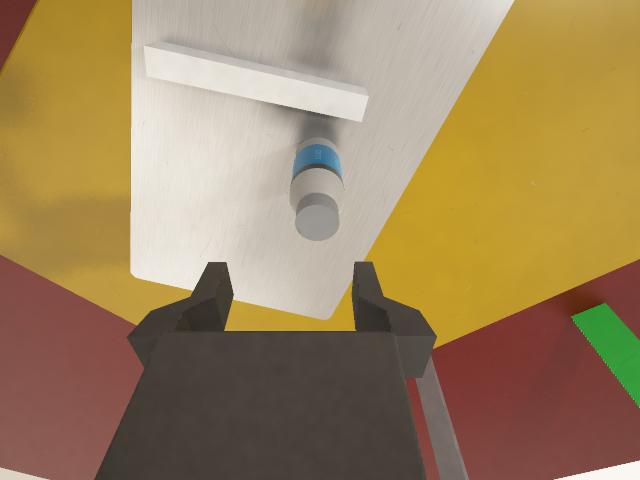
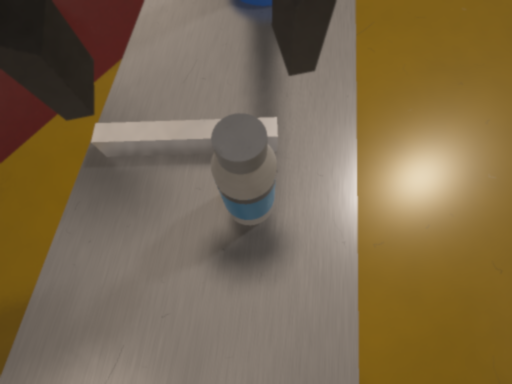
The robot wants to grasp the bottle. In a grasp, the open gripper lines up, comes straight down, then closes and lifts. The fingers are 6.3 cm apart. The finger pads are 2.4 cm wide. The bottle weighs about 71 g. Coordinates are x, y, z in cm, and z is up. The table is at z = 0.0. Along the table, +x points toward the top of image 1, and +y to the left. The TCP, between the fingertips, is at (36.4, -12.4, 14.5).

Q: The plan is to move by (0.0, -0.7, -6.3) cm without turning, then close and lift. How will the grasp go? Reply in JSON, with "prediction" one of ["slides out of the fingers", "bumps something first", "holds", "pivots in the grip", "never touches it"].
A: {"prediction": "holds"}

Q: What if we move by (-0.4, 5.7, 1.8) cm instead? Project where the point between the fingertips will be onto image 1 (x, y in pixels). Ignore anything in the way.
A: (170, 312)

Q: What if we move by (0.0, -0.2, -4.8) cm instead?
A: (299, 225)
